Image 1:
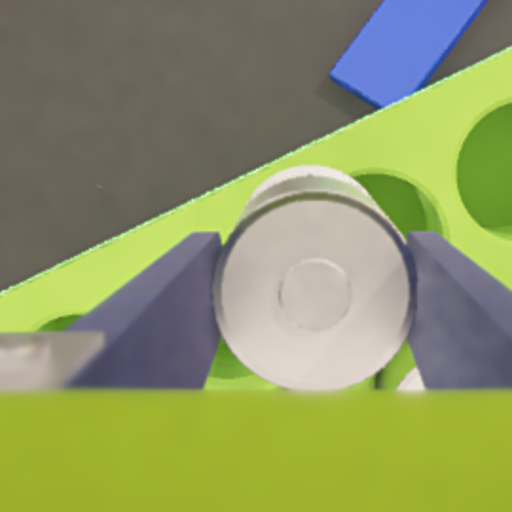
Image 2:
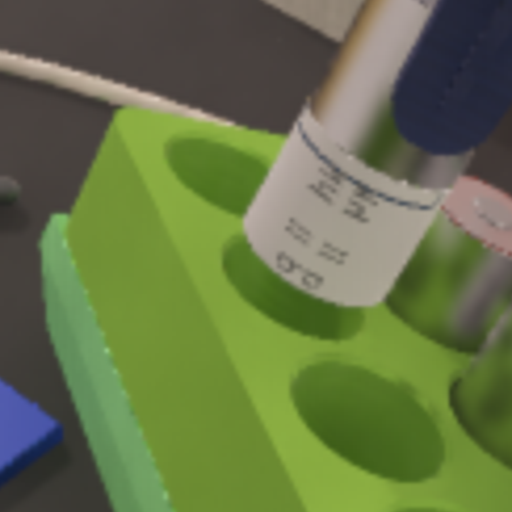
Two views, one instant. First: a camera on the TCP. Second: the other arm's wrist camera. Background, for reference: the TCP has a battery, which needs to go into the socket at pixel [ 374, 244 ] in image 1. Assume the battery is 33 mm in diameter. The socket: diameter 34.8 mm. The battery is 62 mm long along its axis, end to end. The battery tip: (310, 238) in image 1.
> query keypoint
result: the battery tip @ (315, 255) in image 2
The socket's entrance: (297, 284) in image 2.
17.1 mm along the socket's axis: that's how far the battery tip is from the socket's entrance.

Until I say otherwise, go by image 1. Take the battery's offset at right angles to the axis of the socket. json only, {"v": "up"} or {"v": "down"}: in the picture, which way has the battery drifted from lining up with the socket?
{"v": "up"}
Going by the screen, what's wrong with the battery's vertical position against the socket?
It's high
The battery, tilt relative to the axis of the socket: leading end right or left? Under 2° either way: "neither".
neither
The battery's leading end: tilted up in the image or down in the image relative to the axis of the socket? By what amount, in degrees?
Up, 1°
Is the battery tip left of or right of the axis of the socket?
Left
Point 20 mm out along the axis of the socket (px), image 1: (381, 255)
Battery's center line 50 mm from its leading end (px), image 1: (314, 280)
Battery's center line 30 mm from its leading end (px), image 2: (385, 136)
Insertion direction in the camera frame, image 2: [-0.40, 0.79, 0.46]
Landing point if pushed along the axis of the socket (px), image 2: (280, 318)
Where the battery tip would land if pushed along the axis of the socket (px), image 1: (310, 229)
